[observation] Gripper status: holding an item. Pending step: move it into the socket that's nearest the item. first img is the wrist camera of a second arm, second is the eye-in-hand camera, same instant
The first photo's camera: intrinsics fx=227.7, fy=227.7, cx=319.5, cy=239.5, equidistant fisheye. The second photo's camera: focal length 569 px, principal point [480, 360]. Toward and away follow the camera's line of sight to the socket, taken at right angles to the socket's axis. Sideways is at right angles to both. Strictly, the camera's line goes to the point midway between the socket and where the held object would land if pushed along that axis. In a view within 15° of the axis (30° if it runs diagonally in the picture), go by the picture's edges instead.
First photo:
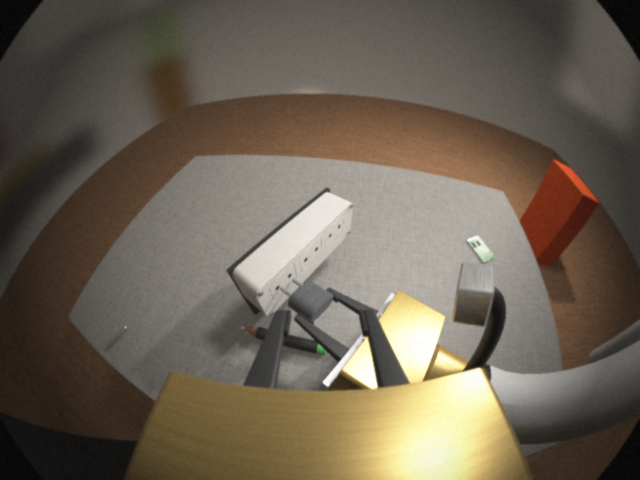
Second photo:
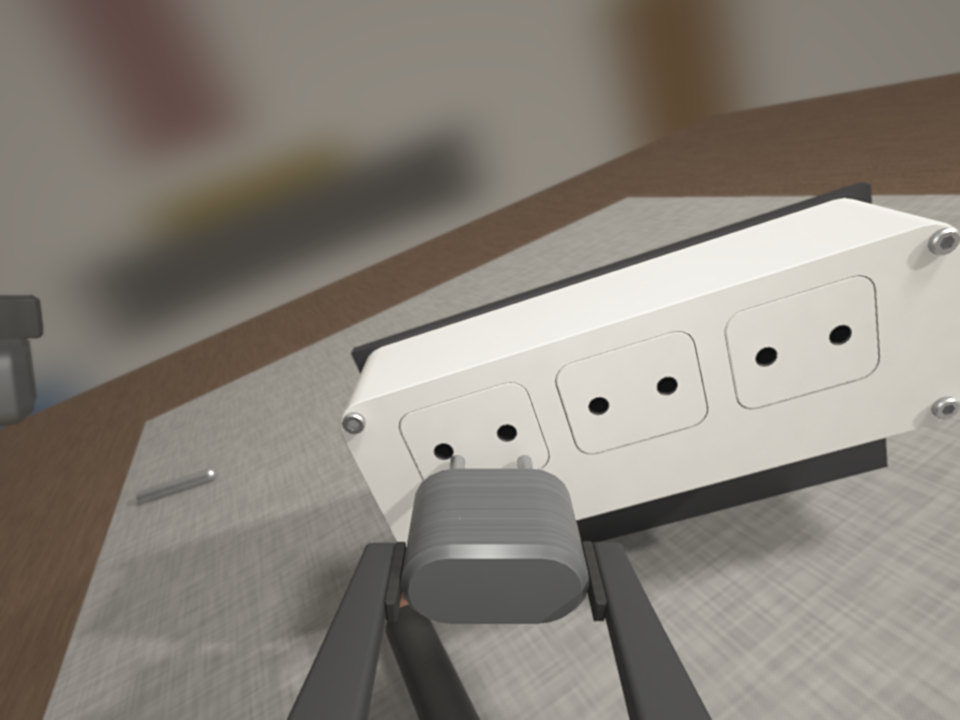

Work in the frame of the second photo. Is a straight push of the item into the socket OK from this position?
Not yet. Turn the item 19 degrees counterclockwise, as seen from its back end. Shift the item 4.5 mm left and 5.2 mm closer to the camera. Then push it straight in.

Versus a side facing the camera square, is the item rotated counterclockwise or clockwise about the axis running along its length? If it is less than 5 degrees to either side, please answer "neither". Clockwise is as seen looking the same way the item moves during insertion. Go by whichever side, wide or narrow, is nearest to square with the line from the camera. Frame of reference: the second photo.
neither
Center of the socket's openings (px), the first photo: [283, 281]
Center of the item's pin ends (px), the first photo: [287, 283]
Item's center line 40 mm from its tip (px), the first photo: [316, 304]
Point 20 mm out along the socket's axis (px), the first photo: [297, 292]
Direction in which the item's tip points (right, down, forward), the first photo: [-0.79, -0.45, 0.43]
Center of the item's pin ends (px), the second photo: [490, 460]
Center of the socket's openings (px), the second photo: [475, 442]
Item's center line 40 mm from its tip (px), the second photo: [494, 563]
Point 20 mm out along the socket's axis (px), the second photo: [474, 485]
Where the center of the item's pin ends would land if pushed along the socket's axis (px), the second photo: [490, 457]
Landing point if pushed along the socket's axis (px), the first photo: [286, 283]
